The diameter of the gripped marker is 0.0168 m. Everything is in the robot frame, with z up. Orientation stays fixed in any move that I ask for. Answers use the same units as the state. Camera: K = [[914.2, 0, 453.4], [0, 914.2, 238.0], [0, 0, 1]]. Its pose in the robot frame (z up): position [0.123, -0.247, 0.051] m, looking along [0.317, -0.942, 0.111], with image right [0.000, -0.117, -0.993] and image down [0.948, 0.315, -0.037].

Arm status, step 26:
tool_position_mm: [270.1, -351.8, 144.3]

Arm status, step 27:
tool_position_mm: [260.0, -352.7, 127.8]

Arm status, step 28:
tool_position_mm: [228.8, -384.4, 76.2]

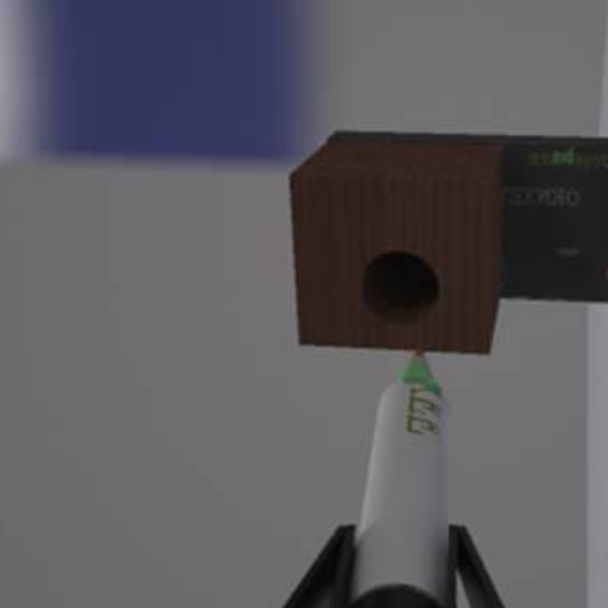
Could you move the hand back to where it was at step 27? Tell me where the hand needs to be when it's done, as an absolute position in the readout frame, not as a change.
[260.0, -352.7, 127.8]
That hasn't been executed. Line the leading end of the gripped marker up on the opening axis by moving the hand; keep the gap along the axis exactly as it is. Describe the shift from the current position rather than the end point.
[-10.0, 0.0, 8.5]
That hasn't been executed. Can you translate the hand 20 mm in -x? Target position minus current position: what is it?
[-20.0, 0.0, 0.0]
